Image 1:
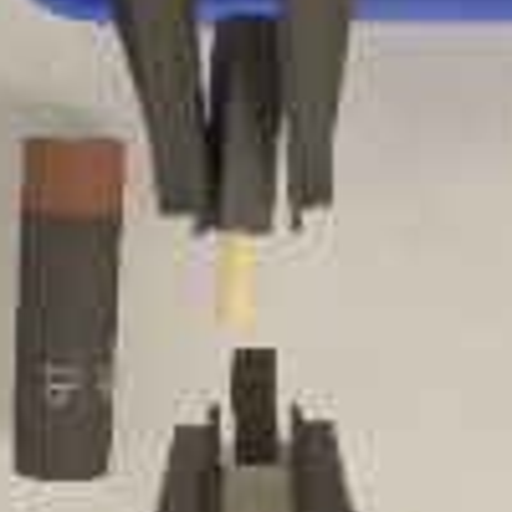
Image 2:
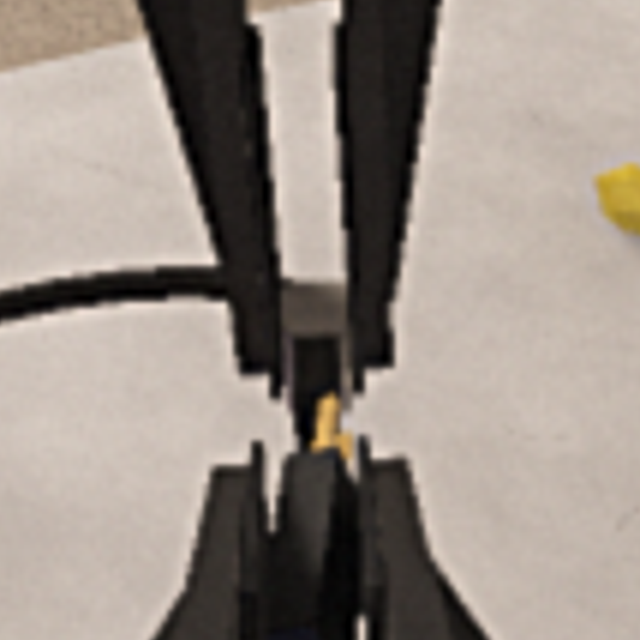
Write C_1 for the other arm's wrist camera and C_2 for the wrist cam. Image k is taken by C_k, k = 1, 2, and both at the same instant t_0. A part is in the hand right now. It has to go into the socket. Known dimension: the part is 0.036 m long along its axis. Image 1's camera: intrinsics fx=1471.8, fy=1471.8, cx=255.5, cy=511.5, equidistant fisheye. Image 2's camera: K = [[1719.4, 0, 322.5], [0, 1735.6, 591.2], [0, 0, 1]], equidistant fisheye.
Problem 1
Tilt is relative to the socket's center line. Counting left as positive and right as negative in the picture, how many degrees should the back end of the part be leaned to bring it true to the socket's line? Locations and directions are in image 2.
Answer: -5°
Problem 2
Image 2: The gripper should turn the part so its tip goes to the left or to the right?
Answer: So the tip goes to the left.
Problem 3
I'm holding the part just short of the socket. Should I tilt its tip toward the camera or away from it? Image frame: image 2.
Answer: Away from the camera.
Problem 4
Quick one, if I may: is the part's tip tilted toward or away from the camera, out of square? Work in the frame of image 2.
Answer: Toward
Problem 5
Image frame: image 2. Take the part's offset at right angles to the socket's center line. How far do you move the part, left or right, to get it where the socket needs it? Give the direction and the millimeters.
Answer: 2 mm left
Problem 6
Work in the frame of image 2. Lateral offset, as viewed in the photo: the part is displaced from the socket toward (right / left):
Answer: Right
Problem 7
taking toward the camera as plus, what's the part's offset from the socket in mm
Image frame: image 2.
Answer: +4 mm
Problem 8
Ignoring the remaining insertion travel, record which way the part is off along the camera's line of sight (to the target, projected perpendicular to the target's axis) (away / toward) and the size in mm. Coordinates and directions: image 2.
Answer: Toward, 4 mm
